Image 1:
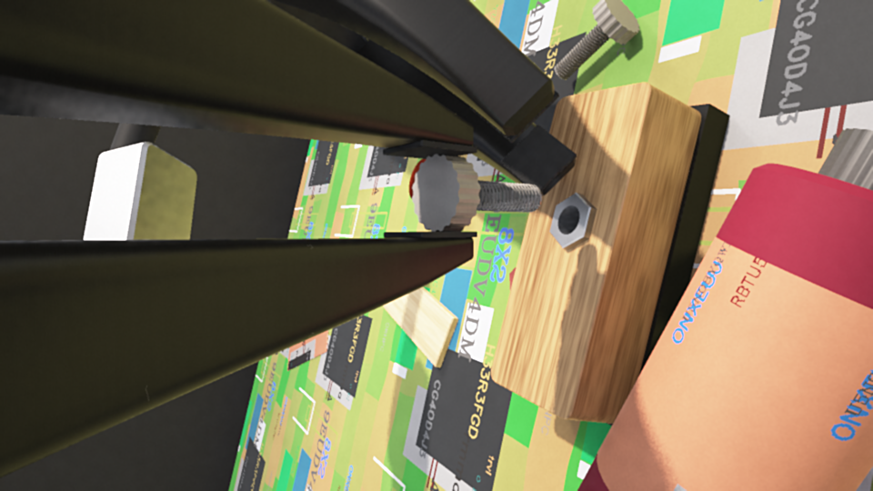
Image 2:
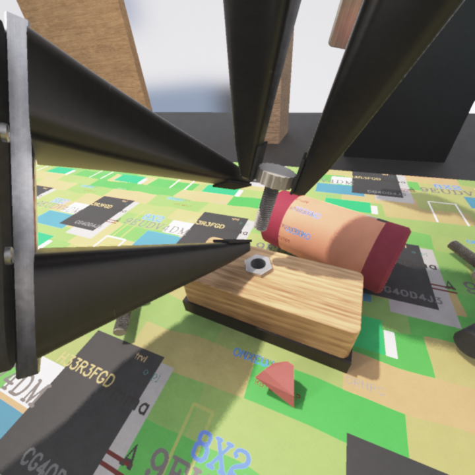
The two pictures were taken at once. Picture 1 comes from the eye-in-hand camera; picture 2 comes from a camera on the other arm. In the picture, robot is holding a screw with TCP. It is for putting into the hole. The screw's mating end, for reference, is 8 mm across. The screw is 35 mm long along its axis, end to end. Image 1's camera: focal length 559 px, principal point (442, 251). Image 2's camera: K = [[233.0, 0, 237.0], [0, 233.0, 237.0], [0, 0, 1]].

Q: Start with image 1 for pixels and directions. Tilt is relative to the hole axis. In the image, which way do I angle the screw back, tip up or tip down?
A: Tip down
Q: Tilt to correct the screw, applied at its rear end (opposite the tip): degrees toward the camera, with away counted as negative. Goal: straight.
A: -11°
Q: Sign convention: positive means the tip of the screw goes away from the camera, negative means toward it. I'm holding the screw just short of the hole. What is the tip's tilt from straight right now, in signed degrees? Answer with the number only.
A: 11
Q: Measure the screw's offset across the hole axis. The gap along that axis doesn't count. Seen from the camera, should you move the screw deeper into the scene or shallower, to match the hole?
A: Deeper
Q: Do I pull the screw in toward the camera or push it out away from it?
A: Push it out away from the camera, 7 mm.
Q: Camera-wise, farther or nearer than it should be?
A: Nearer
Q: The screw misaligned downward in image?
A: No
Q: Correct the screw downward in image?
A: Yes
